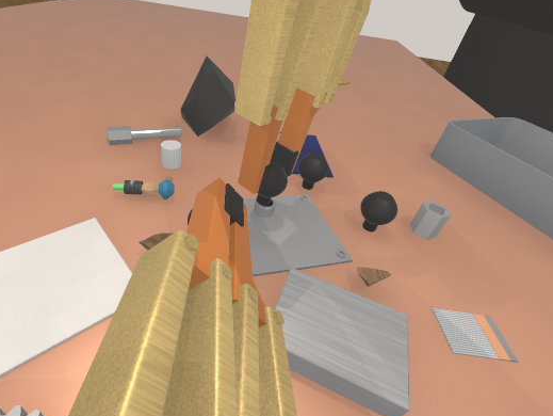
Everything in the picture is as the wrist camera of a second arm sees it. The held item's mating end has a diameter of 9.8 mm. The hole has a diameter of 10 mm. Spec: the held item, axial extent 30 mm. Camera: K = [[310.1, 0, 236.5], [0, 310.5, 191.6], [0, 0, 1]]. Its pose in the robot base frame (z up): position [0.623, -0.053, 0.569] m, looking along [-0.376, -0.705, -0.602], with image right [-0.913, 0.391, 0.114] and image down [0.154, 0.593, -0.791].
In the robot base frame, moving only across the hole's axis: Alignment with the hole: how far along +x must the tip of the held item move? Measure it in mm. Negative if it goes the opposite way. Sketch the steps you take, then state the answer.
Move right ≈ 2.1 mm, along [-0.82, 0.57, 0.00]
Move to the far side ≈ 3.5 mm, along [-0.57, -0.82, 0.00]
x: 2.1 × -0.82 + 3.5 × -0.57 = -3.7 mm
Answer: -3.7
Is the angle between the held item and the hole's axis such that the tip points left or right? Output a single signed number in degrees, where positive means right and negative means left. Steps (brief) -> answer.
Tip at (262, 200)
20 mm back along its center line: (269, 178)
If it were straight, that would be at (267, 177)
The difference has a component of 2.2 px right
At about 1.5 px/mm, that's 2.2 / 1.5 = 1.5 mm
Its back end leans asin(1.5 / 20) = 4° that way, so its tip points left
Answer: -4
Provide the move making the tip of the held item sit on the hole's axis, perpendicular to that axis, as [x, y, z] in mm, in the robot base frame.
[-3.7, -1.6, 0.0]
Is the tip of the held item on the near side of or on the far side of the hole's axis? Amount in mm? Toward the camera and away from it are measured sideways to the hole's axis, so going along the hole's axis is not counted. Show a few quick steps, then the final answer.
Tip at (262, 200), hole at (265, 201)
Gap along the axis ≈ 2.9 mm
Pushed straight in, it lands at (262, 204)
Its miss has a component of 3.0 px to the near side
Scale that way ≈ 0.86 px/mm
Offset = 3.0 / 0.86 = 3.5 mm
Answer: Near side, 3.5 mm
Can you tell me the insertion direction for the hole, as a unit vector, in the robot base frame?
[0.00, 0.00, -1.00]
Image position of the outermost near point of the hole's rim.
(264, 206)
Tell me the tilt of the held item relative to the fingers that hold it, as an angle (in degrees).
0°
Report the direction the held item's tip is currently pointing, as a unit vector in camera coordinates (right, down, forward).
[-0.18, 0.77, 0.61]
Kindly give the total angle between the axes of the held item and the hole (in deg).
4°
